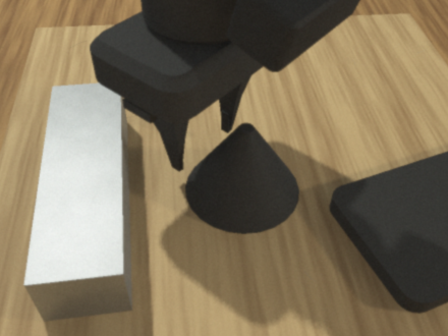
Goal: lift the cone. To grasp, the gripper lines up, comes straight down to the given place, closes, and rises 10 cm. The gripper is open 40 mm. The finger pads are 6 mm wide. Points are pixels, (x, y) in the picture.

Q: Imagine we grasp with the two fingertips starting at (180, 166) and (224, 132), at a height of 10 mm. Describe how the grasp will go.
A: The fingers miss it, and close on air.
